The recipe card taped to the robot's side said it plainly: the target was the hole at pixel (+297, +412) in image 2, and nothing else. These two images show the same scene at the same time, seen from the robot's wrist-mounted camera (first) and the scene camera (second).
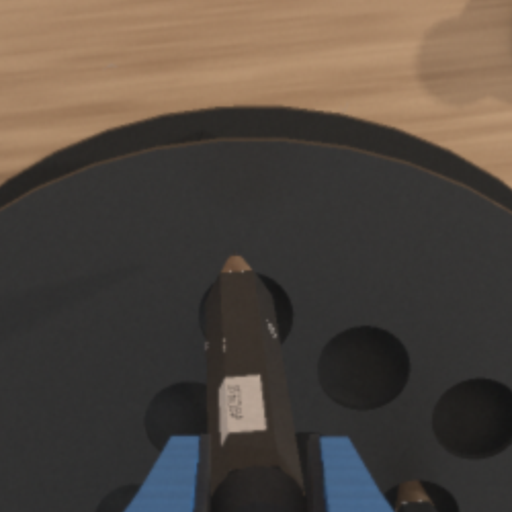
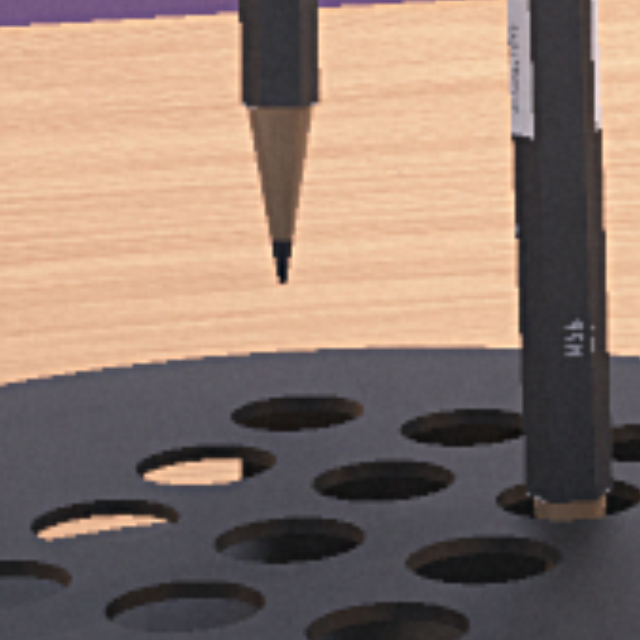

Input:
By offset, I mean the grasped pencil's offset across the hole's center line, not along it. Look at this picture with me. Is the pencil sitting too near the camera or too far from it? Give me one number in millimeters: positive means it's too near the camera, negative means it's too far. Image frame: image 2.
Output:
-17.0 mm

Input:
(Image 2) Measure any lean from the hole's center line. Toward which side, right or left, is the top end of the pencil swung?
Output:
right

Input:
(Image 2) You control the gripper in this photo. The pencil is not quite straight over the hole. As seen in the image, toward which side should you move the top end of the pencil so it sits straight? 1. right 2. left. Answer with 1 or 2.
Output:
2

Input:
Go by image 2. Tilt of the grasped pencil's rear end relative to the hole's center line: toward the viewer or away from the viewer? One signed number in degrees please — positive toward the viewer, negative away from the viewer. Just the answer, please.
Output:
-3.2

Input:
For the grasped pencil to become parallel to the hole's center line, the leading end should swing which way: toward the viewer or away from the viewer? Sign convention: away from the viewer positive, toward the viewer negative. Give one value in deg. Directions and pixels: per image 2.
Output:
3.2
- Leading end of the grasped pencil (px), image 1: [234, 254]
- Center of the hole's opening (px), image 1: [245, 316]
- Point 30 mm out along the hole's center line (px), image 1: [243, 386]
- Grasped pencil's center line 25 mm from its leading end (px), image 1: [239, 301]
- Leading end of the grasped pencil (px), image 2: [282, 283]
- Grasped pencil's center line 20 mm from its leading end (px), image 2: [280, 134]
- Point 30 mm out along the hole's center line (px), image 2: [283, 185]
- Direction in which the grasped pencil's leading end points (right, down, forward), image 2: [0.00, 0.97, 0.26]
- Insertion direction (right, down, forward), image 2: [0.04, 0.95, 0.32]
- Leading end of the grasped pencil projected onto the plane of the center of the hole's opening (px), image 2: [288, 379]
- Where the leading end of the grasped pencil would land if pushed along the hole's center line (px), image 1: [236, 228]
